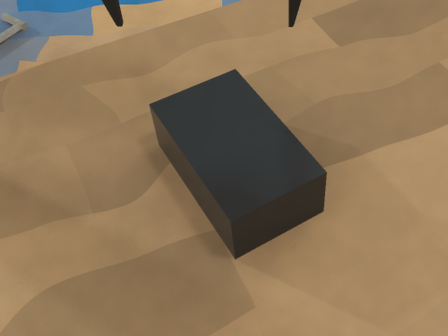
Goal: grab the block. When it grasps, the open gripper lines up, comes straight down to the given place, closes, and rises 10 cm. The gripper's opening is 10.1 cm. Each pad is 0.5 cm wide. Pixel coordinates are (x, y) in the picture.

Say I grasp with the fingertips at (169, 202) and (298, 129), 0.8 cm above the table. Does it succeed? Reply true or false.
true
